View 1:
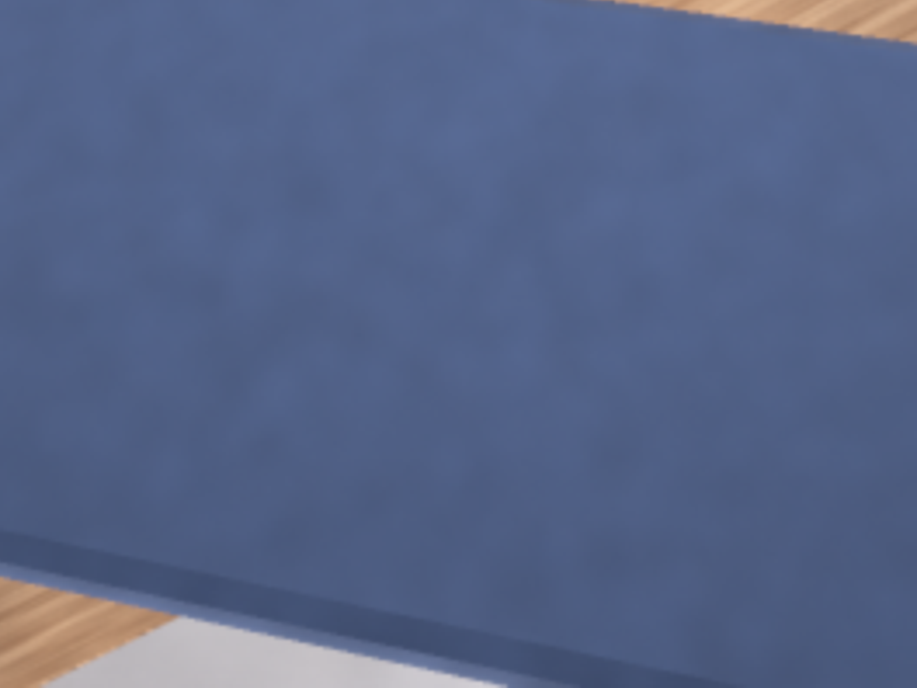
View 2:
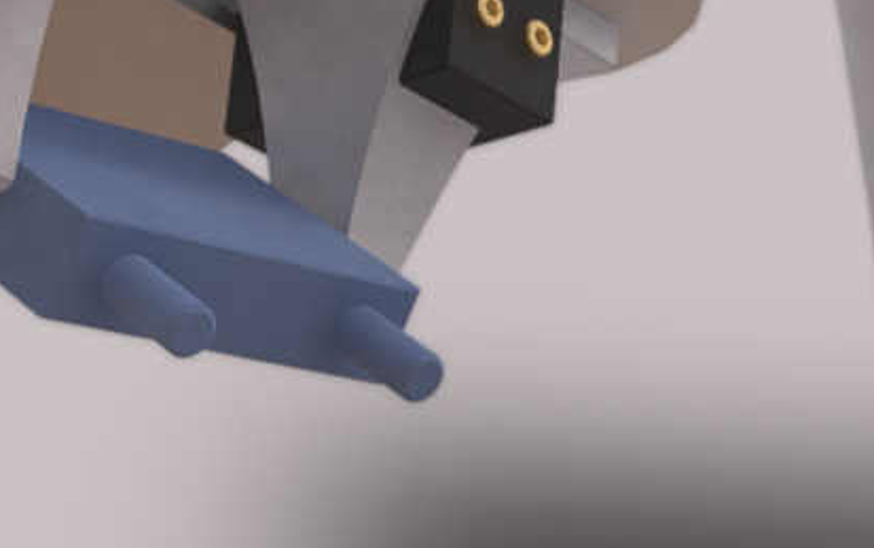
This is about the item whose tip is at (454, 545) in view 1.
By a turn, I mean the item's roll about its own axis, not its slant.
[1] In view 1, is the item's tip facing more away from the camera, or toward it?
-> Away

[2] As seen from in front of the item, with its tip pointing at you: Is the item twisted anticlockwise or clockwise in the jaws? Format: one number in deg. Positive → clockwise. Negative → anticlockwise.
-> -9.6
